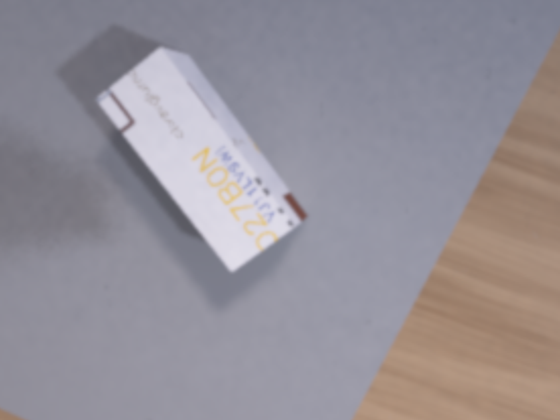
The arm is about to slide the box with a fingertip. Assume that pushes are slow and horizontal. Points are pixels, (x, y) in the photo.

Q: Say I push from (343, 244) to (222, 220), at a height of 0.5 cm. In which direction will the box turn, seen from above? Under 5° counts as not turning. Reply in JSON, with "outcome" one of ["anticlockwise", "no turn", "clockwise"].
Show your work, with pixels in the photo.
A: In the photo, it goes mostly left.
The center of mass is at (209, 162). Projected to the push's height, it's at (216, 160).
The push's line passes below the center of mass.
Pushing left, below the center of mass, turns it clockwise.
Answer: {"outcome": "clockwise"}
